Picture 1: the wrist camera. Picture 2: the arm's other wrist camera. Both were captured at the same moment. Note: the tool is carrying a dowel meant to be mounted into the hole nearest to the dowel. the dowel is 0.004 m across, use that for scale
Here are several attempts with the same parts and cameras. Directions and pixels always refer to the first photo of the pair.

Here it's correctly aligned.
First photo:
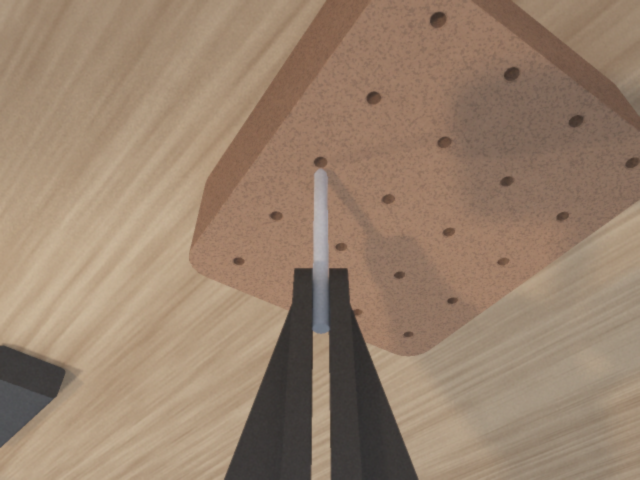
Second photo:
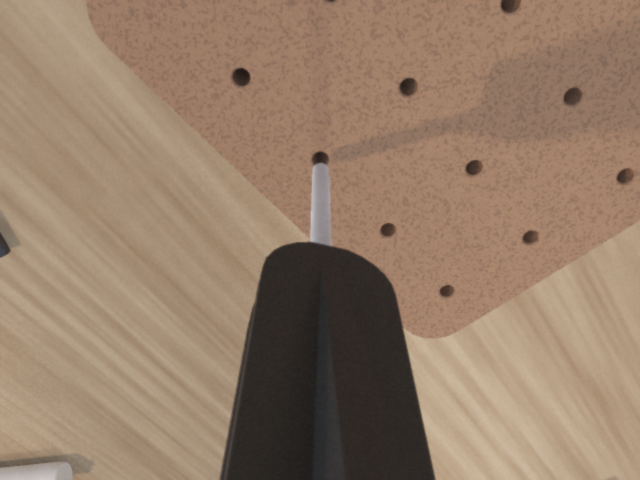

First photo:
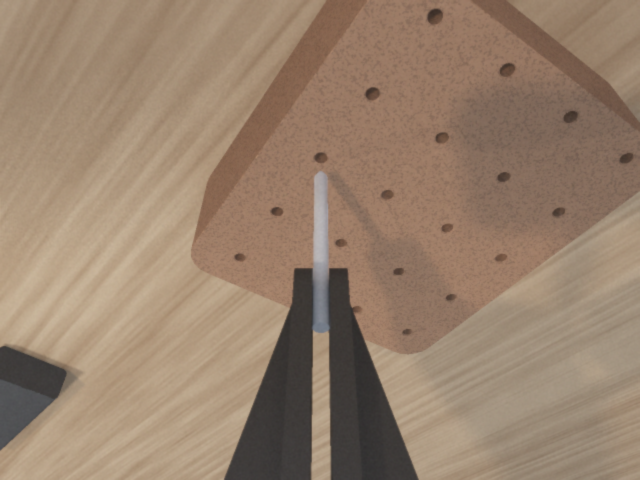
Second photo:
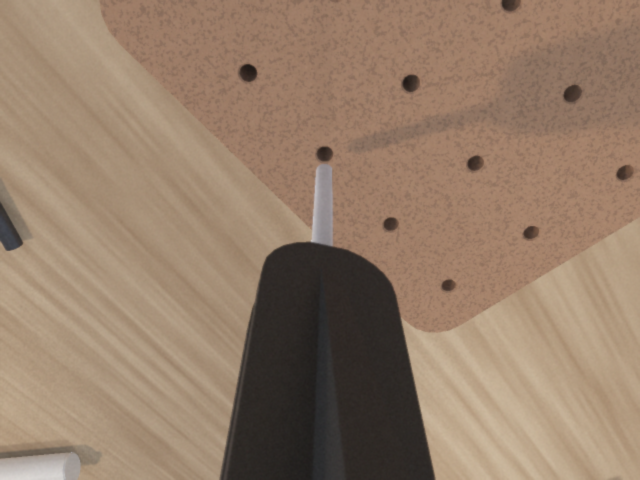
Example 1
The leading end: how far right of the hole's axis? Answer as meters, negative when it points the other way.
0.000
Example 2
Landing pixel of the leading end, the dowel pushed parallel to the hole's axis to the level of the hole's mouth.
(320, 158)
